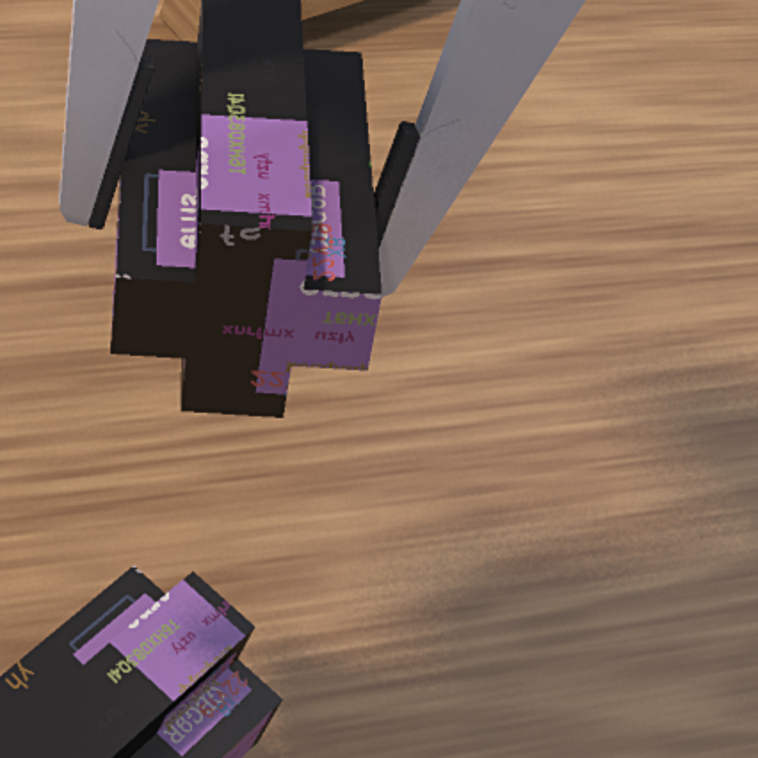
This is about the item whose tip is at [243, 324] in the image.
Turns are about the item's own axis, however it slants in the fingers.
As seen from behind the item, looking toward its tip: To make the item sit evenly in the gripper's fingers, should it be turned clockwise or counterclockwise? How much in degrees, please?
13° counterclockwise
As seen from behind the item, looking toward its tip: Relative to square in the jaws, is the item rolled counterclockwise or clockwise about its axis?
Clockwise
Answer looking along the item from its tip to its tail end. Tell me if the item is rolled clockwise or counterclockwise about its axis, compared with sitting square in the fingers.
Counterclockwise
